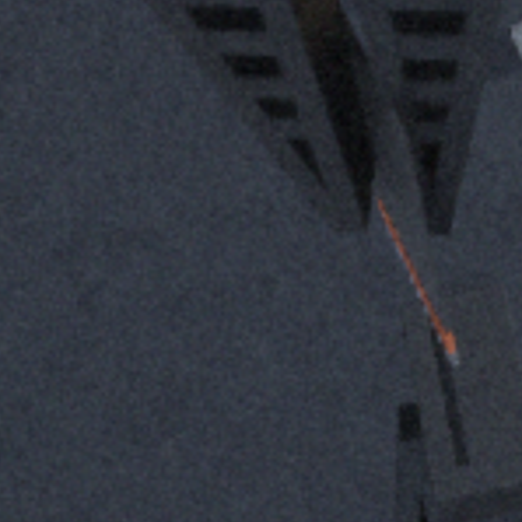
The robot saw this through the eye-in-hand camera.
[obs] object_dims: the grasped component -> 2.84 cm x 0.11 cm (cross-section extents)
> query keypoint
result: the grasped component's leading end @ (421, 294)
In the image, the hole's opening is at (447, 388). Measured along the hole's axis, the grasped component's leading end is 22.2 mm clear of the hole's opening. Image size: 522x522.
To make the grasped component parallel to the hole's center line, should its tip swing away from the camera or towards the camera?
Away
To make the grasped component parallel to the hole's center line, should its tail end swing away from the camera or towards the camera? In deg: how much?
Towards, 3°
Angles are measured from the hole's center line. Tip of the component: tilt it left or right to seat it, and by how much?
Right by 2°
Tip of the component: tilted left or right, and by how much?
Left by 2°
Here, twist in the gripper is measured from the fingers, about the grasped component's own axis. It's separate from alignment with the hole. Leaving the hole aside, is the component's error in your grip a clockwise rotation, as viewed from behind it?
No
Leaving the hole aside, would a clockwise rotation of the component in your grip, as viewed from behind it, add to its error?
No
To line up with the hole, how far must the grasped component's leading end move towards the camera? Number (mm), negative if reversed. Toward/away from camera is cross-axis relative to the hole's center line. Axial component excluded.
7.3
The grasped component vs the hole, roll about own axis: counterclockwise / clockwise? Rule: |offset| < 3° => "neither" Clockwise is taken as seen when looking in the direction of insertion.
Counterclockwise
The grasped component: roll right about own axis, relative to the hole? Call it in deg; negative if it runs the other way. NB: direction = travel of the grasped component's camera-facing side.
13
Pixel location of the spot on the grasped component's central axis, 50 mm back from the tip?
(368, 83)
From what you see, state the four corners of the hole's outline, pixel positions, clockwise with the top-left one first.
(427, 317), (438, 314), (468, 462), (456, 465)
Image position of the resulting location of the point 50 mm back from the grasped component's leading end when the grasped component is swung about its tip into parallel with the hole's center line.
(361, 102)
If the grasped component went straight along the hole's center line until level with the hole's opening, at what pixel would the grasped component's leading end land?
(439, 351)
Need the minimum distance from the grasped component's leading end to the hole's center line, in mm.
7.4 mm
